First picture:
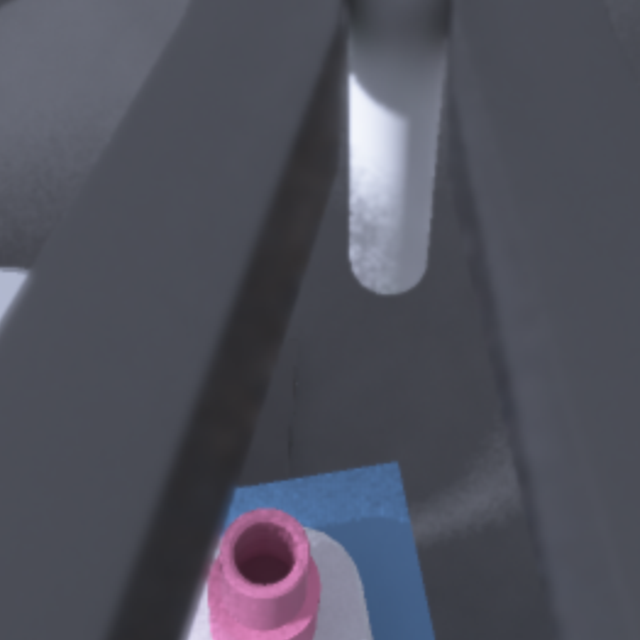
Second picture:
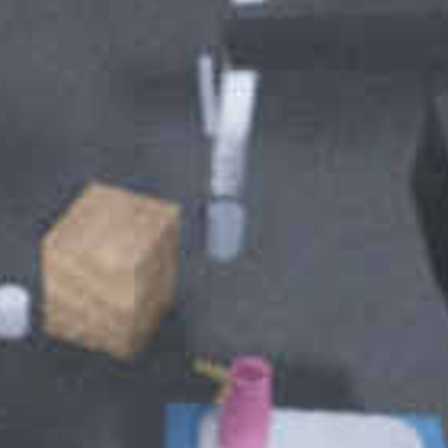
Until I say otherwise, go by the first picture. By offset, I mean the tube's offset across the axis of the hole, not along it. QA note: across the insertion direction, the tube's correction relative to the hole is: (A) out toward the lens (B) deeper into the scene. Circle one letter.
A
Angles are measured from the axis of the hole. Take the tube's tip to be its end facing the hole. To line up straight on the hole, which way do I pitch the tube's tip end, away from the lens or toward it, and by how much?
Toward the lens, 2°
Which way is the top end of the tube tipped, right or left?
It's tipped left.
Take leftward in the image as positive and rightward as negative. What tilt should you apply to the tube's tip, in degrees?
3°
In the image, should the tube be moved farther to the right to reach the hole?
No
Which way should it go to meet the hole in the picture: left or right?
Left
